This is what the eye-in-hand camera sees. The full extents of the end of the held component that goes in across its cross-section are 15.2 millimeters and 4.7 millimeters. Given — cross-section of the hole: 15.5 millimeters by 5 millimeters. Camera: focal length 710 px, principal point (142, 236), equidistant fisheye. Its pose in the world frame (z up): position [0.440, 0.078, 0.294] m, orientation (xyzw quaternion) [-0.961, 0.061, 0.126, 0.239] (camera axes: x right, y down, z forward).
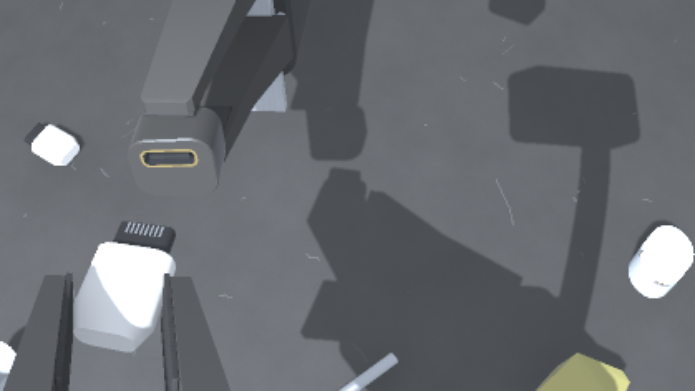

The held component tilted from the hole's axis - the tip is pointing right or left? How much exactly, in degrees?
right, 4.5 degrees
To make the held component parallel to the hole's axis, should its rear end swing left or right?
right
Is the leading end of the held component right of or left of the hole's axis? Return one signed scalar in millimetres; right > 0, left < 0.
0.0
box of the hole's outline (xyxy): [141, 150, 196, 165]
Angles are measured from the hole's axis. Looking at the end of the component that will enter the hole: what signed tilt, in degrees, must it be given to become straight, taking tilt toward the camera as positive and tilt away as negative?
-4.8°
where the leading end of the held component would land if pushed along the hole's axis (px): (168, 158)
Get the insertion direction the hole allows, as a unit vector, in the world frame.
[0.19, 0.94, -0.30]
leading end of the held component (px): (148, 229)
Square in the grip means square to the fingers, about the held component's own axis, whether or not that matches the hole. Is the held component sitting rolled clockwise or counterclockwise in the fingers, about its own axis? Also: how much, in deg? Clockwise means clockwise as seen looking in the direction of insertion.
counterclockwise, 11.3 degrees
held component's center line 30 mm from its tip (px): (111, 321)
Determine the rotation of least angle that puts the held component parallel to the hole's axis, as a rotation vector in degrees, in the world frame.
[-2, 2, 6]
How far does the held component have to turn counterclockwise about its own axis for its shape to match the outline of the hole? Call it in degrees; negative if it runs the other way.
5.0
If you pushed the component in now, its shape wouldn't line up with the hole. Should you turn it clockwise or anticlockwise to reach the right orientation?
Turn it anticlockwise.
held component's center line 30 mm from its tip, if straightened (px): (122, 319)
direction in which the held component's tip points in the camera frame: [0.30, -0.75, 0.59]
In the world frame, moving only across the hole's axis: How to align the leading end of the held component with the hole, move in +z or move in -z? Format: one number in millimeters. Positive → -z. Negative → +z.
0.0
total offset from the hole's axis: 0.0 mm
